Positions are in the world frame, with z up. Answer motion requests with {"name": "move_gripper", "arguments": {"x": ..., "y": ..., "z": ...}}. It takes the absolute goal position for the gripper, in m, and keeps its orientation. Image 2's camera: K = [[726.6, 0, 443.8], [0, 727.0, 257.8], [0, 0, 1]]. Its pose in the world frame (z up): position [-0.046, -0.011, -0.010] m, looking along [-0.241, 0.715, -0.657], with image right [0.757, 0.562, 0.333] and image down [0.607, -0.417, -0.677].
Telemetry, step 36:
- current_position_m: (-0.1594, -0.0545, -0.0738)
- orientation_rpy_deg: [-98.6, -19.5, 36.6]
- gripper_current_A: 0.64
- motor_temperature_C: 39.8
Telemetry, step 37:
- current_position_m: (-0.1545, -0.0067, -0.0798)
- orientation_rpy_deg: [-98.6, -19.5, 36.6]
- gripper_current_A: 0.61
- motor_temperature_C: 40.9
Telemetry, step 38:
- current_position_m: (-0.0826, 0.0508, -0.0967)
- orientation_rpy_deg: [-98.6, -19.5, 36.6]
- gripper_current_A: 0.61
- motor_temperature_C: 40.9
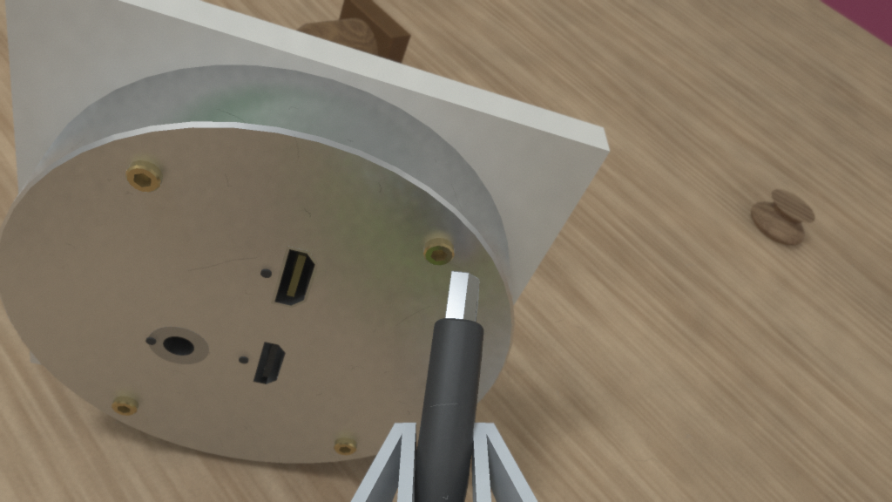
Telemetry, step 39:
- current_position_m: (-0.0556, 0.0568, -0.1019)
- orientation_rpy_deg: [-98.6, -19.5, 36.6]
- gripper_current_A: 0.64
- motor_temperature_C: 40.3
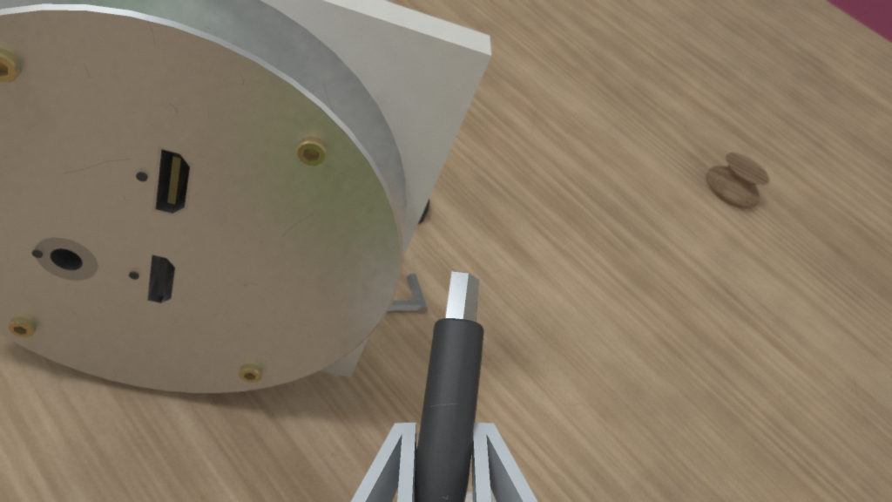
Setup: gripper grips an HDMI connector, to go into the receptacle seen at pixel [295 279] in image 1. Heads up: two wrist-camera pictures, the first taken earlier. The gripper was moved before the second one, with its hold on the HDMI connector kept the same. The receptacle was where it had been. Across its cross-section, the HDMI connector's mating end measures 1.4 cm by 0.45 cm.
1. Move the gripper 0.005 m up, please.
{"name": "move_gripper", "arguments": {"x": -0.0556, "y": 0.0568, "z": -0.0969}}
